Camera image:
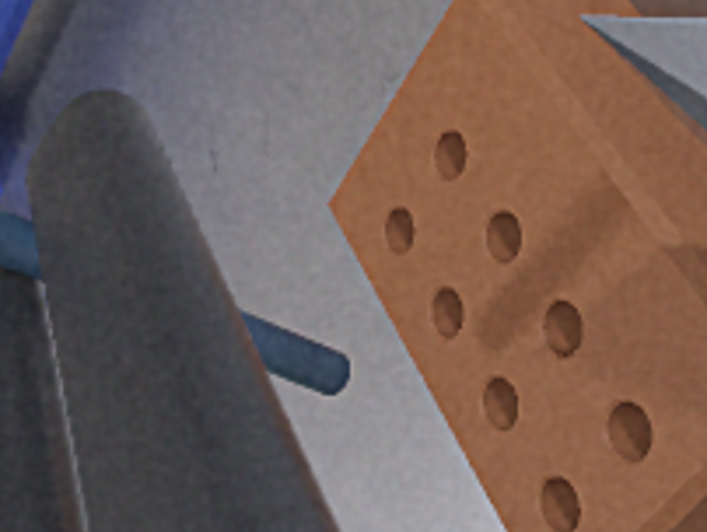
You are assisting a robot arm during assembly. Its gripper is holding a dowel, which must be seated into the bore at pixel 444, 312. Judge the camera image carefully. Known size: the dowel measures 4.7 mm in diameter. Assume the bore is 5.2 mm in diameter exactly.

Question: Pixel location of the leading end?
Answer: (332, 373)
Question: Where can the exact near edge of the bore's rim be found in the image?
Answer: (461, 312)
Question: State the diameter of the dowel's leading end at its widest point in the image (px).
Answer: 46 px
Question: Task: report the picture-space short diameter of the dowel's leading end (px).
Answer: 34 px
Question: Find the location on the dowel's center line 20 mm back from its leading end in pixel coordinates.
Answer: (190, 315)
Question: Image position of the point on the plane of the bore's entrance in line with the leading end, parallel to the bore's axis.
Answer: (436, 371)
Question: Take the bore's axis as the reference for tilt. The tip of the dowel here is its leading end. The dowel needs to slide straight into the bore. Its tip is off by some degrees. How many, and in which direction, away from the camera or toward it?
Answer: 13 degrees, away from the camera.
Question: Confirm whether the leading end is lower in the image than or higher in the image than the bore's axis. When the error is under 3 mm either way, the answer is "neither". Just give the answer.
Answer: lower
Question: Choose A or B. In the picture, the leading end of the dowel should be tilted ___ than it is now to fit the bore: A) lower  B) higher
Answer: B
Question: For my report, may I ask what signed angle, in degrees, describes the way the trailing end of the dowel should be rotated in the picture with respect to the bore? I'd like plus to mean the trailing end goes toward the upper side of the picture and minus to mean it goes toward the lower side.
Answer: -17°
